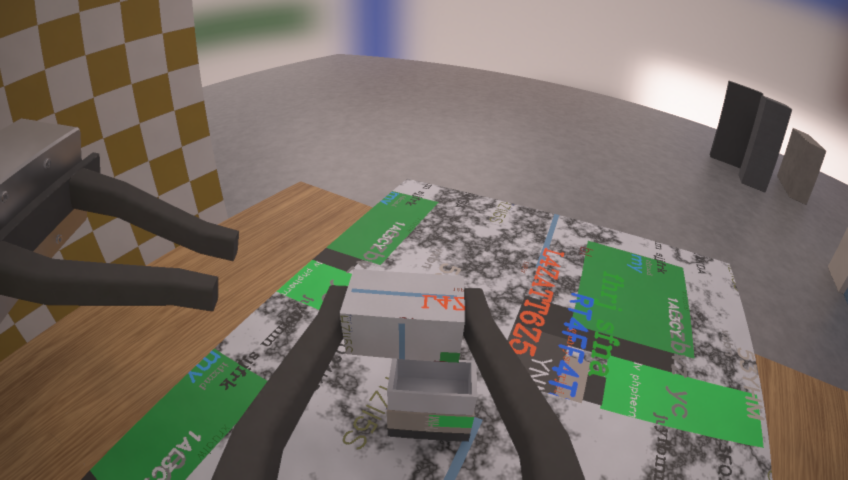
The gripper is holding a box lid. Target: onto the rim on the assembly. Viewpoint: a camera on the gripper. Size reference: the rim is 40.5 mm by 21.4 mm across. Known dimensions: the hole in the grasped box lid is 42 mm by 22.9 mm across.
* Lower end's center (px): (405, 335)
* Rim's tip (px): (433, 375)
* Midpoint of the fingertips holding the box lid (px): (405, 298)
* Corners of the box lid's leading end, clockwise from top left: (357, 310), (458, 317), (458, 363), (346, 354)
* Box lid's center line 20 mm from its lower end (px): (405, 301)
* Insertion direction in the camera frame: [-0.02, 0.83, 0.56]
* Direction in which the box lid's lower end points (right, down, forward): [-0.02, 0.83, 0.56]
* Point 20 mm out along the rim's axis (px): (435, 348)
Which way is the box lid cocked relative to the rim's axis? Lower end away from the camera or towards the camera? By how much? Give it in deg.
Away, 0.2°
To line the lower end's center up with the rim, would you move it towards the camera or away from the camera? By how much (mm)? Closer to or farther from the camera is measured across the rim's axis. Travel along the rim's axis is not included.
Towards, 3 mm
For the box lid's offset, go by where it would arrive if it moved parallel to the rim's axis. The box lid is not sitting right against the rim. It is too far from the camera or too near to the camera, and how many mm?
Too far from the camera, by 3 mm.
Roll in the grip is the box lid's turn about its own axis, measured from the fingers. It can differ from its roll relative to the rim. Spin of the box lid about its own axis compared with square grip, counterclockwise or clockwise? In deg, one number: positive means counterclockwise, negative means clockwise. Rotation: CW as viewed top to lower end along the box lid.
-4.1
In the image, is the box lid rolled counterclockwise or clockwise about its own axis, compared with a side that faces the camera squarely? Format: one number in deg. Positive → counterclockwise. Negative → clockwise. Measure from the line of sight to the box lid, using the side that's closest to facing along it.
-5.6
